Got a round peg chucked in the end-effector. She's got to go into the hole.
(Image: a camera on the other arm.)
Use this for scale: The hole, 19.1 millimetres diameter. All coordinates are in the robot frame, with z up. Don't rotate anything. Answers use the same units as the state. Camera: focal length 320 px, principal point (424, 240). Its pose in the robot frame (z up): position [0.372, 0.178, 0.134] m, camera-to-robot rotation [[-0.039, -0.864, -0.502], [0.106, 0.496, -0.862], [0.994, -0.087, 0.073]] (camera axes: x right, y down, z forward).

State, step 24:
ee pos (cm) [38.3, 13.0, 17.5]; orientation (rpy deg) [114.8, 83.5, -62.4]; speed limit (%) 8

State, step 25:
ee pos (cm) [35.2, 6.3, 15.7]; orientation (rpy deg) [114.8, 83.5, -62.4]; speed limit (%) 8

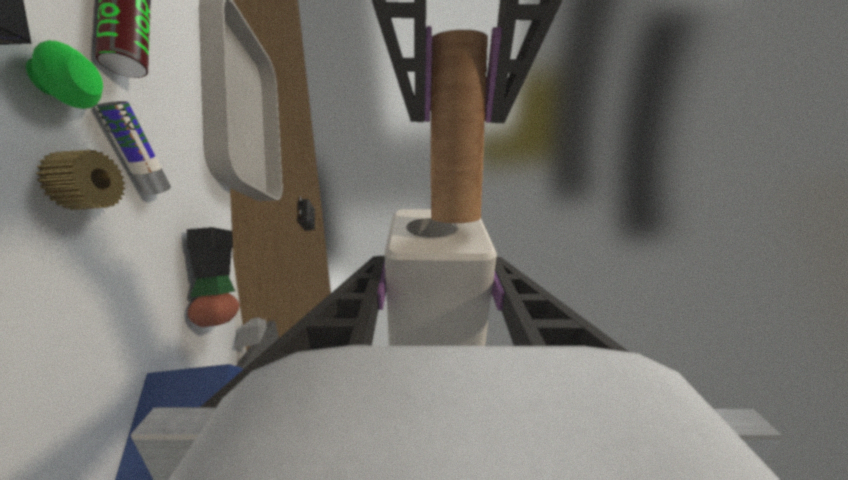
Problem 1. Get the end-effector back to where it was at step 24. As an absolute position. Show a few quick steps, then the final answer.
Now at [35.2, 6.3, 15.7]
Move by [3.1, 6.7, 1.8]
x: 35.2 + 3.1 = 38.3
y: 6.3 + 6.7 = 13.0
z: 15.7 + 1.8 = 17.5
Final answer: [38.3, 13.0, 17.5]
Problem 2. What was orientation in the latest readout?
[114.8, 83.5, -62.4]
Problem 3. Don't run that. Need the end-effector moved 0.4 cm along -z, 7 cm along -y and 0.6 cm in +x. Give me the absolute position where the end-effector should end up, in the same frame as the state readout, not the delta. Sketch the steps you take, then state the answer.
Now at [35.2, 6.3, 15.7]
Move by [0.6, -7.0, -0.4]
x: 35.2 + 0.6 = 35.8
y: 6.3 - 7.0 = -0.7
z: 15.7 - 0.4 = 15.3
Final answer: [35.8, -0.7, 15.3]
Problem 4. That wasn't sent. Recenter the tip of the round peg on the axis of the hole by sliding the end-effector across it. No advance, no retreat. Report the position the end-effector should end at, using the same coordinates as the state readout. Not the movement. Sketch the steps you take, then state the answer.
Now at [35.2, 6.3, 15.7]
Move by [0.0, -0.4, -0.9]
x: 35.2 + 0.0 = 35.2
y: 6.3 - 0.4 = 5.9
z: 15.7 - 0.9 = 14.8
Final answer: [35.2, 5.9, 14.8]
